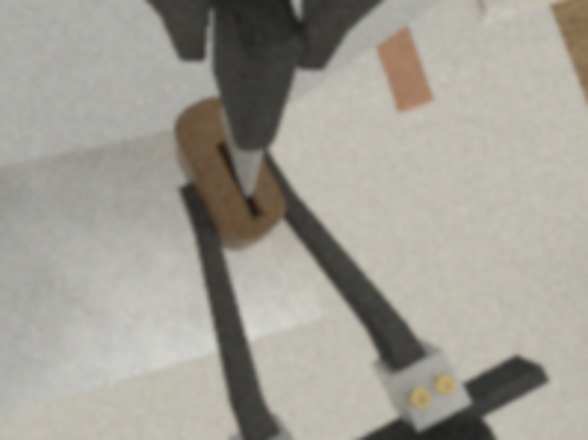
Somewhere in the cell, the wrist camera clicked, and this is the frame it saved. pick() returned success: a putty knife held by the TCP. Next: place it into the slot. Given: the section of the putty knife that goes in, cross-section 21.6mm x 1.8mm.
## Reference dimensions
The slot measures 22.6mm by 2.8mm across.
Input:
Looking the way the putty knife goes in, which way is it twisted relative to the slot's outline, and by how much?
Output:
Clockwise, 11°

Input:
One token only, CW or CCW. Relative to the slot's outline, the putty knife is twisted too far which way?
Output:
CW

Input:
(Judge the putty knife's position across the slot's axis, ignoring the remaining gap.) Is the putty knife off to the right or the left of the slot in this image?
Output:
The left

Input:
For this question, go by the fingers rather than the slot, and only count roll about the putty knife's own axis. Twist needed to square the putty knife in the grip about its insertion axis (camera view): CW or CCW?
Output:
CW

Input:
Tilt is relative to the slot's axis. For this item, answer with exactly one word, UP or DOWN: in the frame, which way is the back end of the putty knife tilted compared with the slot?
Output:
UP

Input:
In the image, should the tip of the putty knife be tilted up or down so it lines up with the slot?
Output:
up

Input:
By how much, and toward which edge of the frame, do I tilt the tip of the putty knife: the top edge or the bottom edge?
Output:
3° toward the top edge

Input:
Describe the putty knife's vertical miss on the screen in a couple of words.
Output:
Too far up
